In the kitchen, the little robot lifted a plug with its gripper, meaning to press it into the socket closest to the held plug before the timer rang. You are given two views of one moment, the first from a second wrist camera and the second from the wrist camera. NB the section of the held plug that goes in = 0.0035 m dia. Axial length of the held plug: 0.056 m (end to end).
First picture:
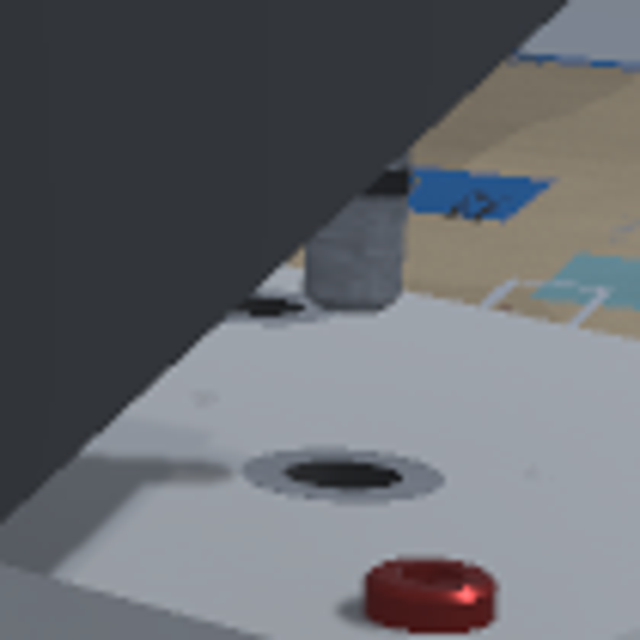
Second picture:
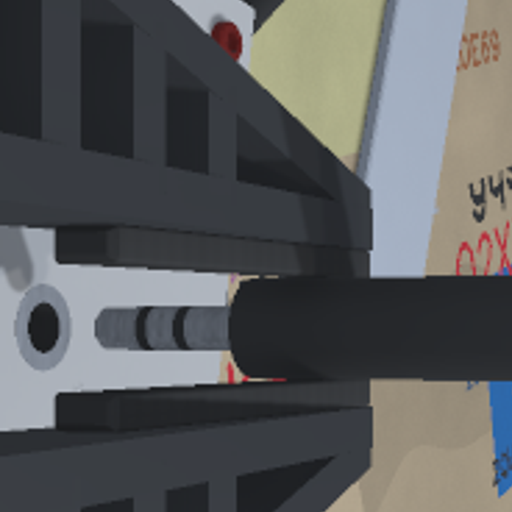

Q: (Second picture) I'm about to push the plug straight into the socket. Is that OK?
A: Yes. It's lined up and straight, so slide it straight in.
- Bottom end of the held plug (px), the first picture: (350, 306)
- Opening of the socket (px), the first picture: (343, 475)
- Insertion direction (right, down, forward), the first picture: [-0.08, 1.00, 0.04]
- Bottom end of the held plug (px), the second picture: (102, 328)
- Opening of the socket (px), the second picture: (43, 327)
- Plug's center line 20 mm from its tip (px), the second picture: (322, 328)
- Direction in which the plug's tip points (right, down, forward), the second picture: [-0.94, 0.00, 0.34]
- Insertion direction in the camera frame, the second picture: [-0.93, -0.01, 0.35]
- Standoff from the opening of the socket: 6 mm
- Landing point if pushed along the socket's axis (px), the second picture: (40, 327)
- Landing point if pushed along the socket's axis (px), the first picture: (337, 478)
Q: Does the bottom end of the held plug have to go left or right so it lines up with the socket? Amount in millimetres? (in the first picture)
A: 0 mm
